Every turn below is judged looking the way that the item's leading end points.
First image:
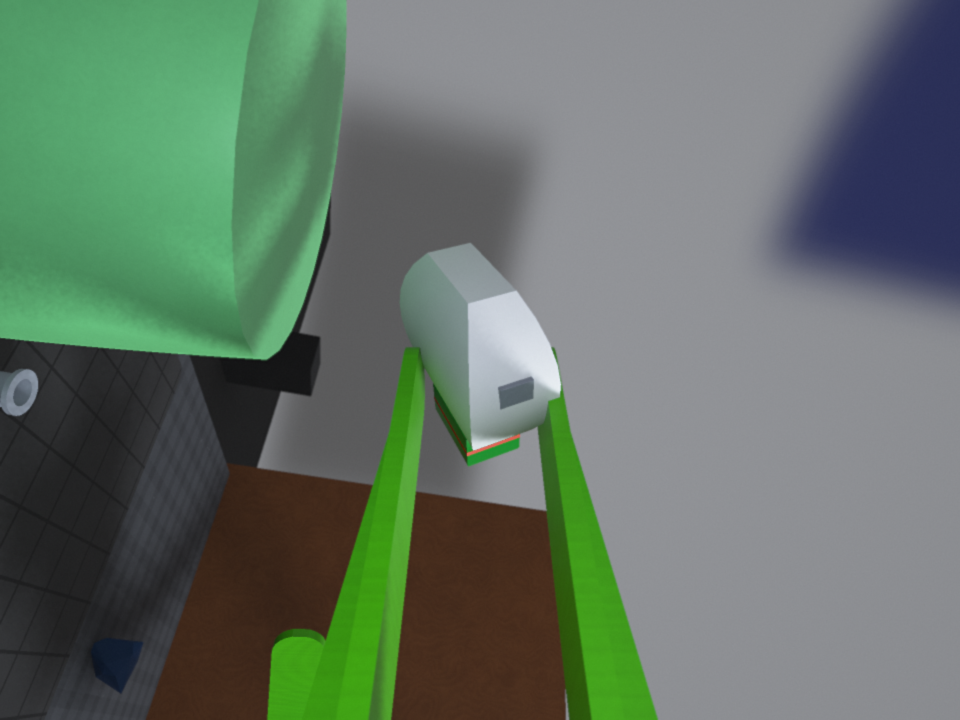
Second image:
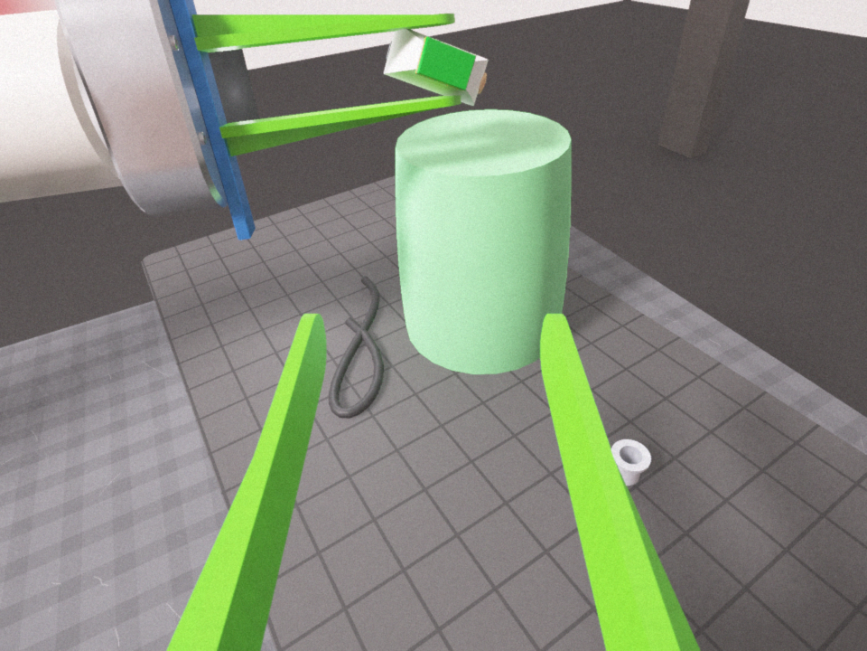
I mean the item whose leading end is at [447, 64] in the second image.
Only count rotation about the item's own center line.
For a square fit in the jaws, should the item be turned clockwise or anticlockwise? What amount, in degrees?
24° clockwise
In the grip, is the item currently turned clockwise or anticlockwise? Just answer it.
anticlockwise
